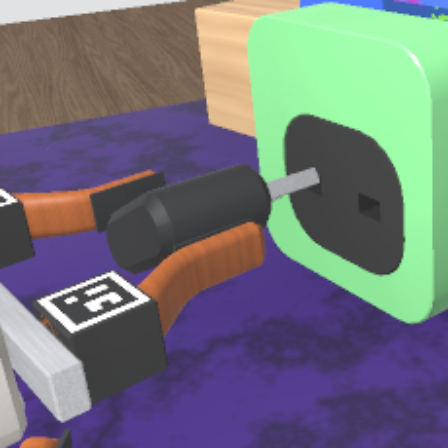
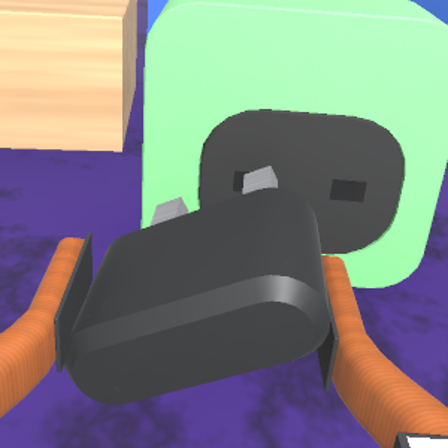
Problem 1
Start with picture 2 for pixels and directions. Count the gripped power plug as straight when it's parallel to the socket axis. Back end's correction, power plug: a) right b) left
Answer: a
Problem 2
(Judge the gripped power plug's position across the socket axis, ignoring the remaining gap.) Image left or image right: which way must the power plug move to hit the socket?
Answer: Image right
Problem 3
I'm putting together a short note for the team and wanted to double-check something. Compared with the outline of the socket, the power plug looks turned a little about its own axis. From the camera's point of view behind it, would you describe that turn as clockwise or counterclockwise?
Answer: Counterclockwise
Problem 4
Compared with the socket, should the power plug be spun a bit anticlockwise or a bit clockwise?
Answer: clockwise
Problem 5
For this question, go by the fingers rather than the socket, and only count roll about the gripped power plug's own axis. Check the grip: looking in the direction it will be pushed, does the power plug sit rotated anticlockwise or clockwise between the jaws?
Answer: It sits rotated anticlockwise between the jaws.
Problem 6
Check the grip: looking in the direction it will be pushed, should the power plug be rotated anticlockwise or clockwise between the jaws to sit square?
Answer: It should be rotated clockwise between the jaws.
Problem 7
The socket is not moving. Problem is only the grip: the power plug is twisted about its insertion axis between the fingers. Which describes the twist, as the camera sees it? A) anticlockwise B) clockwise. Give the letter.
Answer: A
